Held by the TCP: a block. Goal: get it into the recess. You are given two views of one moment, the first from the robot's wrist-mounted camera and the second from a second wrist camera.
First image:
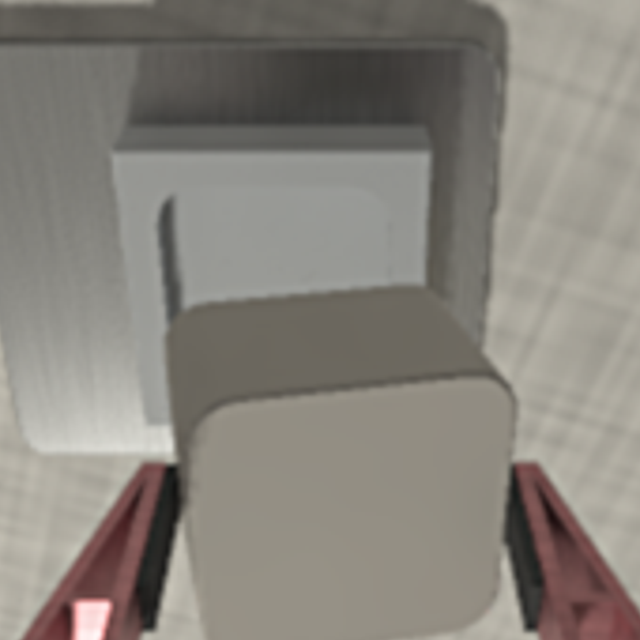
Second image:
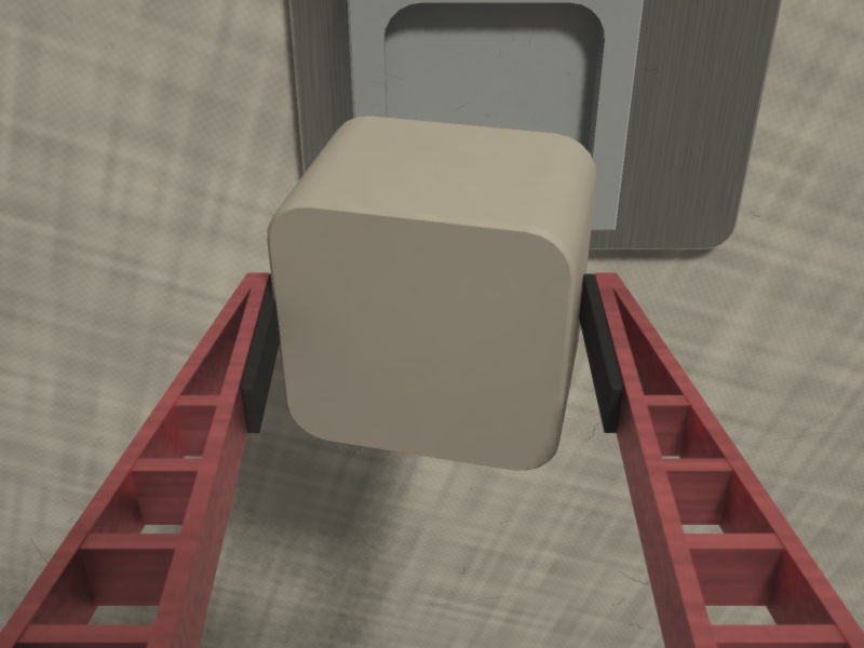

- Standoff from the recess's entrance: 42.1 mm
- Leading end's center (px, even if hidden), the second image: (459, 242)
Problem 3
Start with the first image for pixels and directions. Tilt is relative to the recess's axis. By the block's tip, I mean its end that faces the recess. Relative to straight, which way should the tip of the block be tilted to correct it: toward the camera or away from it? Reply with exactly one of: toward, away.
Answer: toward
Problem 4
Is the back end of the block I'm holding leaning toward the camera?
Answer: Yes.
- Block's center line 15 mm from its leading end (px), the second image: (435, 302)
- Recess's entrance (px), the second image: (491, 109)
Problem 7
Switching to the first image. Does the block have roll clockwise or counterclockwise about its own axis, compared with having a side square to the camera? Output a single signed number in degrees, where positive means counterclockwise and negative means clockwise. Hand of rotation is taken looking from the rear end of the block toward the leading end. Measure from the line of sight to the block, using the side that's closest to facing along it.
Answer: -19.1
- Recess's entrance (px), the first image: (276, 299)
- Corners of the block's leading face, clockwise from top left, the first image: (163, 308), (445, 282), (431, 514), (187, 546)
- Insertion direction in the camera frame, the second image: [0.00, -0.57, 0.82]
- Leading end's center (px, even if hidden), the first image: (310, 421)
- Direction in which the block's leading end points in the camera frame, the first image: [-0.23, -0.55, 0.80]
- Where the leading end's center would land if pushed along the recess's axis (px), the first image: (316, 289)
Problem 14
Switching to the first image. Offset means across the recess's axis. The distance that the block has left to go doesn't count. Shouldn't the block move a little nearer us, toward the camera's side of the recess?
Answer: No
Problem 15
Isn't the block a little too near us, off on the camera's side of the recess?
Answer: Yes
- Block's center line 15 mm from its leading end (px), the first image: (336, 483)
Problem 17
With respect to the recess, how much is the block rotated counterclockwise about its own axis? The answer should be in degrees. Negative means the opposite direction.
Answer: 0.0
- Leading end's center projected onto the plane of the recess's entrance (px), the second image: (454, 118)
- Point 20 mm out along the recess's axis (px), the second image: (498, 160)
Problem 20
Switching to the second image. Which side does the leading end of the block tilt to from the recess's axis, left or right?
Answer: Right
